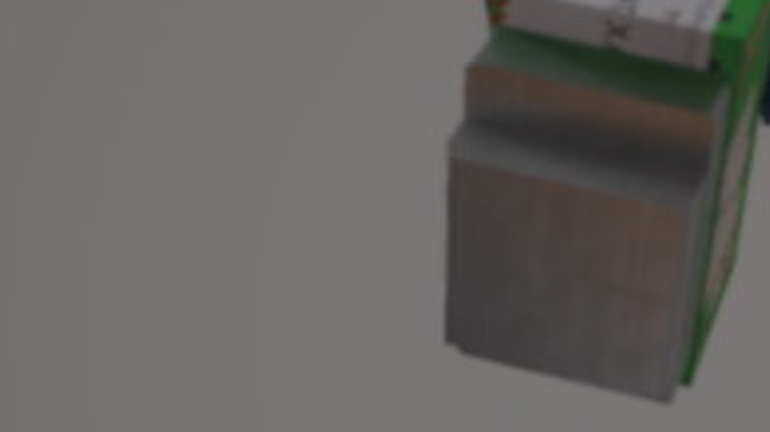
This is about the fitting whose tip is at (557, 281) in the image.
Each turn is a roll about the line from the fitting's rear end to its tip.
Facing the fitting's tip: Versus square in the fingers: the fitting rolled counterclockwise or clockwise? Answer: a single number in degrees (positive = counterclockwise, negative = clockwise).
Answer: -14.3
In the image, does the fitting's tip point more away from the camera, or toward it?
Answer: toward
